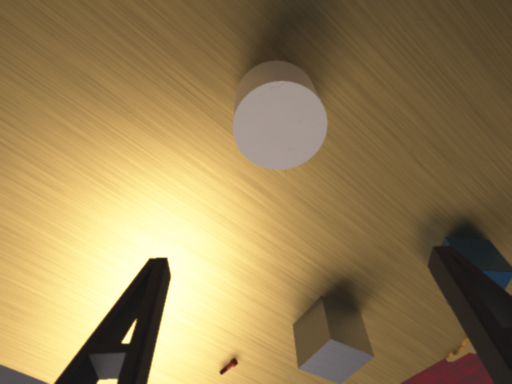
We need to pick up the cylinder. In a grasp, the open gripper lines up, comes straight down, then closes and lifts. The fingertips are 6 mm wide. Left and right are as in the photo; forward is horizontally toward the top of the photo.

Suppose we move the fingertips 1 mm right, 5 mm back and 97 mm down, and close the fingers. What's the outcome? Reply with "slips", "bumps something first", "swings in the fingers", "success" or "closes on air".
success
